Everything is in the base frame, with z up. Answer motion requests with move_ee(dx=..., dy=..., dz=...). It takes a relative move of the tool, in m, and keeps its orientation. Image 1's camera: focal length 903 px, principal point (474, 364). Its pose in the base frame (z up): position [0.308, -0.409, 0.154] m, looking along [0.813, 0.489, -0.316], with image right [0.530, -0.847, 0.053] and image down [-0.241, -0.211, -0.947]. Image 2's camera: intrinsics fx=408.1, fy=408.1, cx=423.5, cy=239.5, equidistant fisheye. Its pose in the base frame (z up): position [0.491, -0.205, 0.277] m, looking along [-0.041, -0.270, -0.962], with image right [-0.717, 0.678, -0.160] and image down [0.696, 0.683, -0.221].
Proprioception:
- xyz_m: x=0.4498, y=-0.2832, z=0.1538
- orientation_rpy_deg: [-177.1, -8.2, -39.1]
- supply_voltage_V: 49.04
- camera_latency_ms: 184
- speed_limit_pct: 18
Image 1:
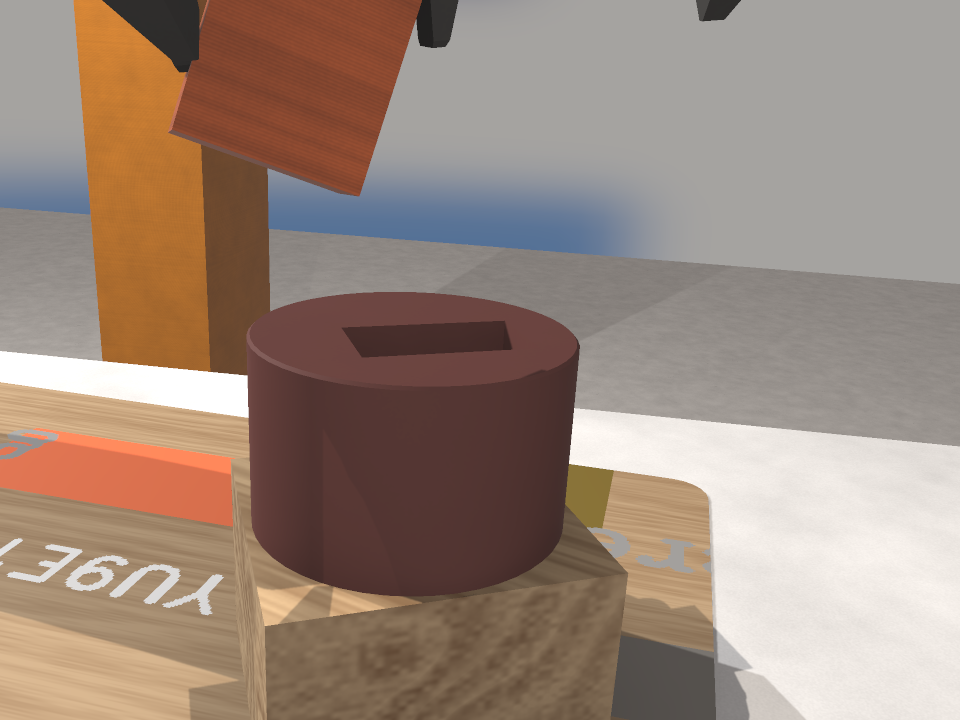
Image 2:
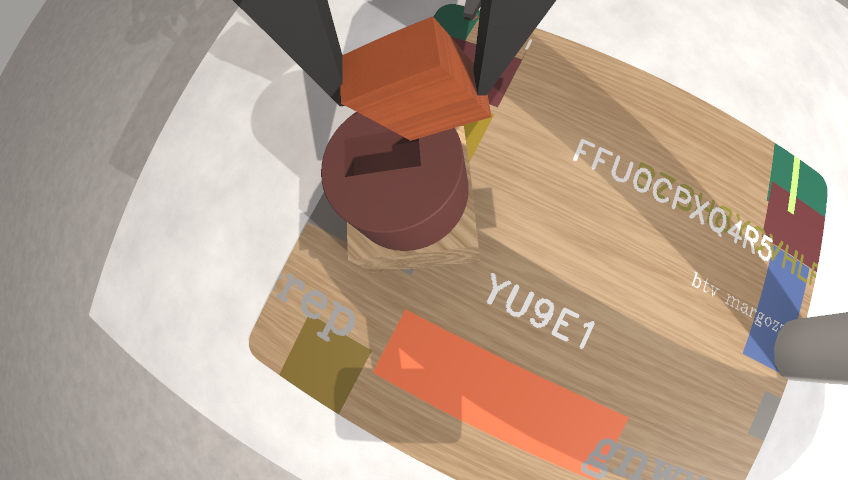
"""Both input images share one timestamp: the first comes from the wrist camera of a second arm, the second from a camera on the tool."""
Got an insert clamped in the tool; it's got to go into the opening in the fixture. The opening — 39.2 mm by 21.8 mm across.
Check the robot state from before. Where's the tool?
x=0.4498, y=-0.2832, z=0.1538
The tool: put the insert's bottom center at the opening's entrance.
move_ee(dx=0.0268, dy=-0.0255, dz=-0.0365)
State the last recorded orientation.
[-177.1, -8.2, -39.1]
